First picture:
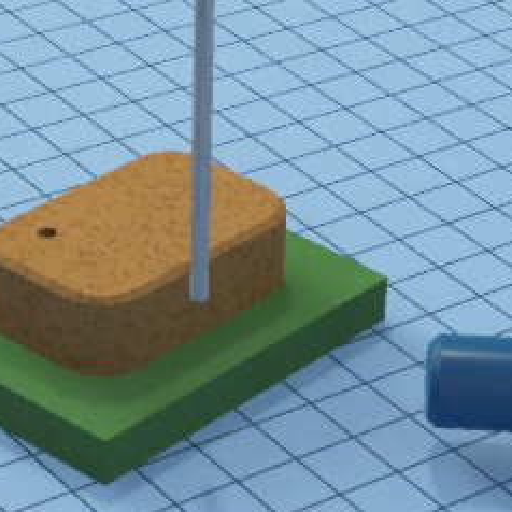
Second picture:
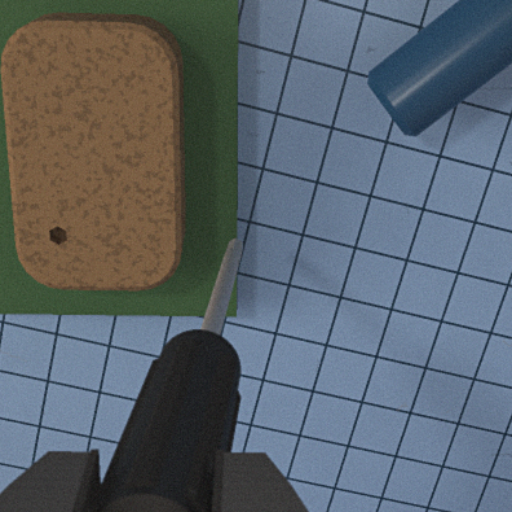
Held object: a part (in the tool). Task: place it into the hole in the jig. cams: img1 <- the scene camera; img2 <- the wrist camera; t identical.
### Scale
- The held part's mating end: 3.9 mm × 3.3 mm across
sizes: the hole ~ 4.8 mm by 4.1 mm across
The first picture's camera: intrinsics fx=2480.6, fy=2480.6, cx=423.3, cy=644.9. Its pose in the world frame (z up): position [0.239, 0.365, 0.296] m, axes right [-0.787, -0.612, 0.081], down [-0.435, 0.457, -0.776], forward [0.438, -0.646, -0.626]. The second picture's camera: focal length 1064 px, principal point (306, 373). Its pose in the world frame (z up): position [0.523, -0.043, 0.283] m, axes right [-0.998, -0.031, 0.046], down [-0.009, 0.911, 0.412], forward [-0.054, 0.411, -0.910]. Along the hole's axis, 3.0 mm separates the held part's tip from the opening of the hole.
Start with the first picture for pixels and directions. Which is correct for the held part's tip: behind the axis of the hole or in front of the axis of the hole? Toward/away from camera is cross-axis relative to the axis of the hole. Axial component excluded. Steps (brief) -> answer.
The first picture: tip at (198, 298), hole at (47, 232)
The second picture: tip at (236, 245), hole at (58, 235)
Let g be the gap along the axis, d the offset away from the first picture's camera, and s the offset to the right in the first picture
s ≈ 31.2 mm
In the first picture it looks -13.0 mm out along the axis: 0.87 g + 0.5 d - 0.02 s = -13.0
In the second picture it looks 37.7 mm across the axis (right is positive): -0.96 d + 0.27 s = 37.7
Solving: g = 3.3 mm, d = -30.5 mm
Answer: in front
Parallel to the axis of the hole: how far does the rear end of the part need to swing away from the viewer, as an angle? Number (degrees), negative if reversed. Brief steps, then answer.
Tip at (198, 298)
50 mm back along its center line: (203, 62)
If it were straight, that would be at (205, 71)
The difference has a component of 9.6 px away from the viewer
At about 2.37 px/mm, that's 9.6 / 2.37 = 4.1 mm
Its rear end leans asin(4.1 / 50) = 5° that way, so its tip points toward the viewer
Answer: -5
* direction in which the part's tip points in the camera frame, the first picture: [-0.07, 0.82, 0.56]
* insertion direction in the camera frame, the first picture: [-0.08, 0.78, 0.63]
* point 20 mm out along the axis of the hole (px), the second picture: (43, 261)
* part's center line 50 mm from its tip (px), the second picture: (217, 307)
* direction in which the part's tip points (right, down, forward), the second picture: [0.01, -0.36, 0.93]
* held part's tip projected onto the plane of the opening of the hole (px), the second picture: (236, 241)
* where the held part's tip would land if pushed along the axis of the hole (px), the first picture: (198, 311)
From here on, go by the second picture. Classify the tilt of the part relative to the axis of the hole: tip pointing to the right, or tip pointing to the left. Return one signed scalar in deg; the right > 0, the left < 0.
4
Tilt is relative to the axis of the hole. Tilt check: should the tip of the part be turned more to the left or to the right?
left
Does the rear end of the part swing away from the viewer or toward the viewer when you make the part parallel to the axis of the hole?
away
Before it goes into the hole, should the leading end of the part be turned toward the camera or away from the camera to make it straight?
toward
